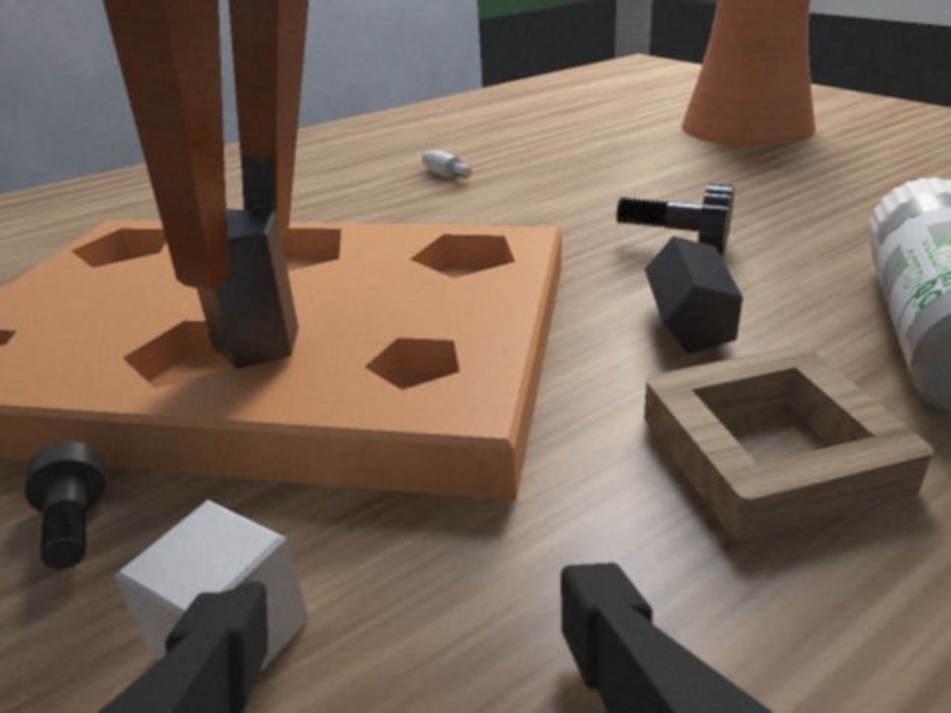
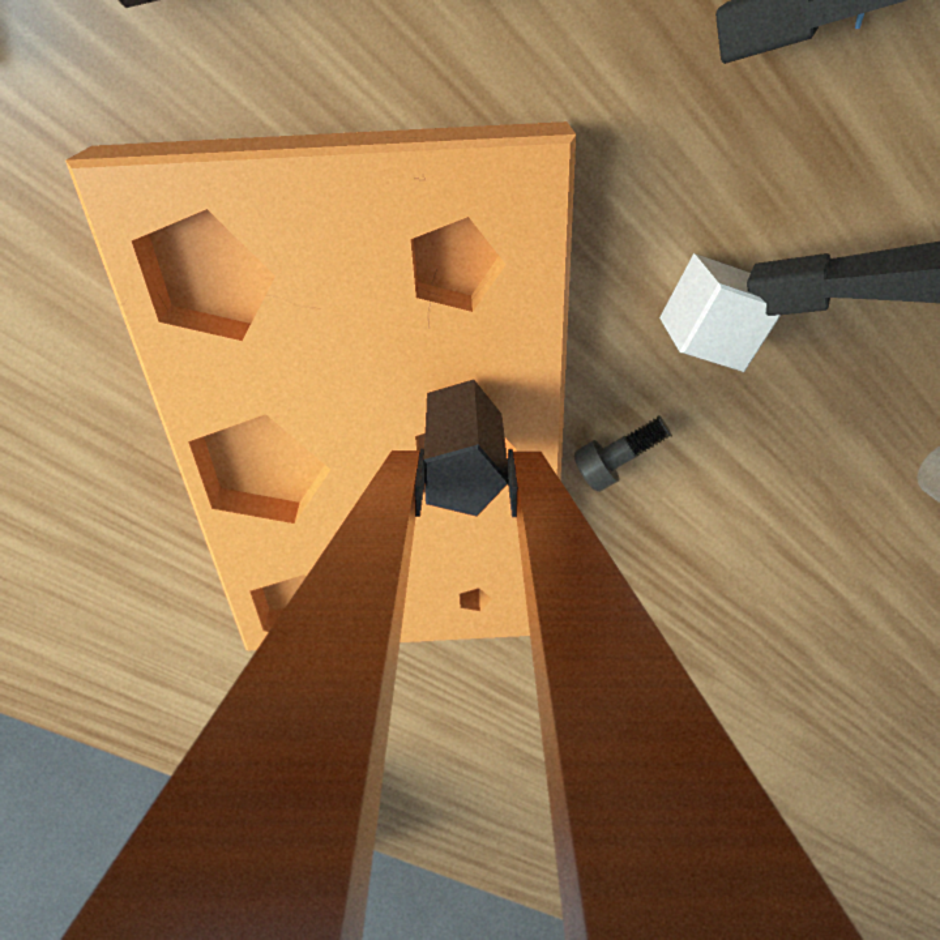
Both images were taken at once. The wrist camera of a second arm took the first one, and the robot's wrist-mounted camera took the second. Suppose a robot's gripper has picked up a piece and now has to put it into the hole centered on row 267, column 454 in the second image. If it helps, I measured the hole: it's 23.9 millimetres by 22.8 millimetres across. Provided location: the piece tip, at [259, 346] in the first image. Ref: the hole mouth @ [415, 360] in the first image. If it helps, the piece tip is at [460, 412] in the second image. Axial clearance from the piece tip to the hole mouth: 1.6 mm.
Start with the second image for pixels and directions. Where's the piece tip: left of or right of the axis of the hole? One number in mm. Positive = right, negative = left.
0.3
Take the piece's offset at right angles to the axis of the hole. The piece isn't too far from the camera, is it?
Yes, it is.
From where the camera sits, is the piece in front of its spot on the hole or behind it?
behind
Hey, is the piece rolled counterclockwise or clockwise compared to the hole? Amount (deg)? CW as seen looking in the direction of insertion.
3.1 deg clockwise
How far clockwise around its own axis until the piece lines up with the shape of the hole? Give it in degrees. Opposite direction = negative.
-3.1
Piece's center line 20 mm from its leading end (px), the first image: [242, 275]
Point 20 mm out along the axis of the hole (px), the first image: [406, 287]
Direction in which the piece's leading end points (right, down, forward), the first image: [0.03, 0.85, 0.53]
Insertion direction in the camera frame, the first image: [0.05, 0.85, 0.52]
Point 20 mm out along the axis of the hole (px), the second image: [455, 300]
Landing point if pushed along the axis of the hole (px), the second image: [460, 409]
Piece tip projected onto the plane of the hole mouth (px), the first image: [260, 351]
